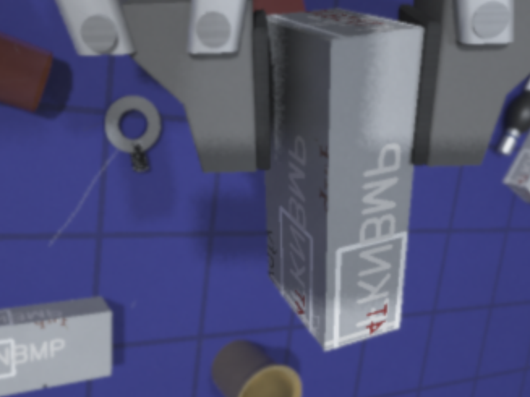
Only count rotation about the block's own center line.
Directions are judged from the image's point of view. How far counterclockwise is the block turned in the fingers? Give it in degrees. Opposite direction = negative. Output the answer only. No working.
22
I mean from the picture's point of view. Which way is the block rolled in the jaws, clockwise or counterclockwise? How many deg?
counterclockwise, 22°
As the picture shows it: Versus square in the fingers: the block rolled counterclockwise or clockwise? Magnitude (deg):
counterclockwise, 22°
